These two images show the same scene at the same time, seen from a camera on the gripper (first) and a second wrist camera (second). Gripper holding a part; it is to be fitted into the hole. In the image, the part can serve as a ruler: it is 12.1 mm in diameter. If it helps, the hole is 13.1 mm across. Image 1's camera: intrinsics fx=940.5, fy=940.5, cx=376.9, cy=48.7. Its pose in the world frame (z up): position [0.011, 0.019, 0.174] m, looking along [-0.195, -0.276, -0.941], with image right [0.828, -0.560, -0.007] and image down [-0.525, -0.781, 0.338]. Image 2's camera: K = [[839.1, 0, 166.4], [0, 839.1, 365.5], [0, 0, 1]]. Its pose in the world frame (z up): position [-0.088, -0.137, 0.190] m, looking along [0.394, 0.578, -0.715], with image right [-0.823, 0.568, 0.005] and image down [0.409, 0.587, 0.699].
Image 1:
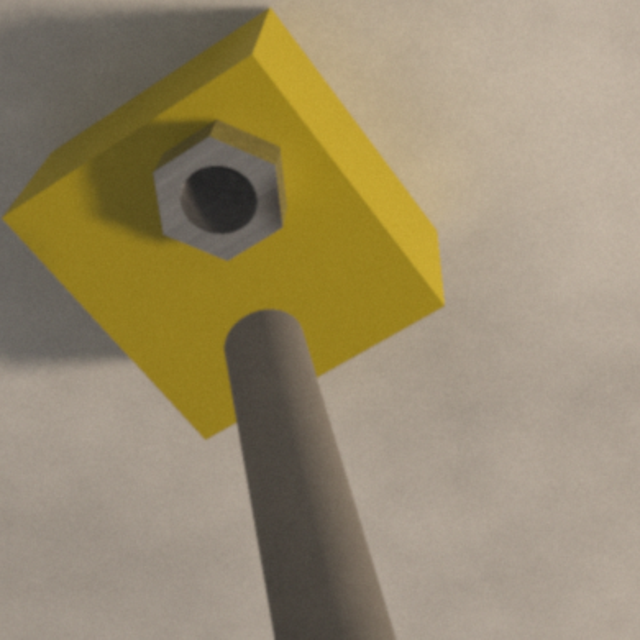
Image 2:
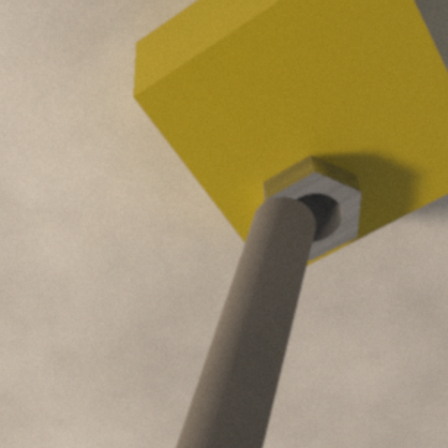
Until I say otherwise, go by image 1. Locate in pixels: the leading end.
x=264, y=343
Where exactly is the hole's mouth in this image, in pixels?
x=218, y=200
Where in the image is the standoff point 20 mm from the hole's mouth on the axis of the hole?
x=196, y=266
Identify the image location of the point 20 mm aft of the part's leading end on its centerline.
x=286, y=436
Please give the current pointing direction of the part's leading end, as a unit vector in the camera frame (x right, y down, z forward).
[-0.26, -0.33, 0.91]
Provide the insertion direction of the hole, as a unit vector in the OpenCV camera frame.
[0.01, -0.34, 0.94]
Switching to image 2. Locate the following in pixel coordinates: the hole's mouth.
x=312, y=218
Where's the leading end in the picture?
x=284, y=224
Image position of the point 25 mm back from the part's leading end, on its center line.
x=261, y=304
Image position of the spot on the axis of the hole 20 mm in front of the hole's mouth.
x=325, y=274
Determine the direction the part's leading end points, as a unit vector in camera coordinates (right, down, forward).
[0.26, -0.67, 0.69]
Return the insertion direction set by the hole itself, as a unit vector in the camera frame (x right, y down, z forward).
[-0.01, -0.70, 0.72]
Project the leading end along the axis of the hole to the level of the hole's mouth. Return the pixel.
x=274, y=167
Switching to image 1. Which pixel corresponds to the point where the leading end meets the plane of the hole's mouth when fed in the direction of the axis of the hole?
x=278, y=267
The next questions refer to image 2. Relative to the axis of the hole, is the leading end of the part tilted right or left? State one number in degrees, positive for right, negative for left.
15
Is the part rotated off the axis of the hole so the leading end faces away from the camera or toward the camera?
Away
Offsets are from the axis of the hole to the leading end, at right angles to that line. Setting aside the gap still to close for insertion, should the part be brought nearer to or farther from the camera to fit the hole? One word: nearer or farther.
farther
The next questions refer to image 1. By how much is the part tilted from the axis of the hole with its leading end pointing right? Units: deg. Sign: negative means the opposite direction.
-15
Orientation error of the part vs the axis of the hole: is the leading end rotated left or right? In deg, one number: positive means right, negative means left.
-15
